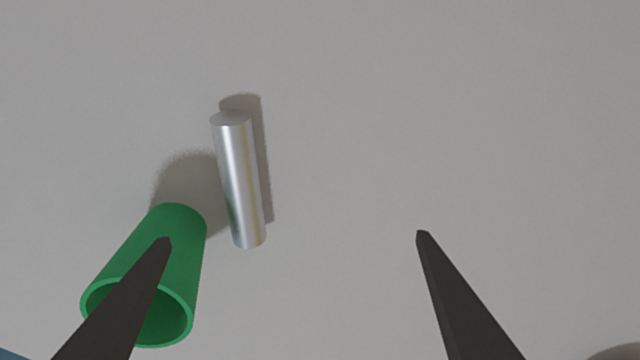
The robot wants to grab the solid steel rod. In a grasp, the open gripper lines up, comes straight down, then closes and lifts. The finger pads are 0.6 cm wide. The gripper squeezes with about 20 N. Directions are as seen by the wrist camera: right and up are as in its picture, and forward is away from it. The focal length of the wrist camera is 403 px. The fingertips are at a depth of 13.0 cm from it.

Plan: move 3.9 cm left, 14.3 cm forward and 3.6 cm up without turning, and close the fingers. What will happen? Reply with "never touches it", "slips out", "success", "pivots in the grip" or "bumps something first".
success

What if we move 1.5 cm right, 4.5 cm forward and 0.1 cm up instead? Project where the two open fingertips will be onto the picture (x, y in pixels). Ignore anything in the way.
(244, 224) and (426, 220)
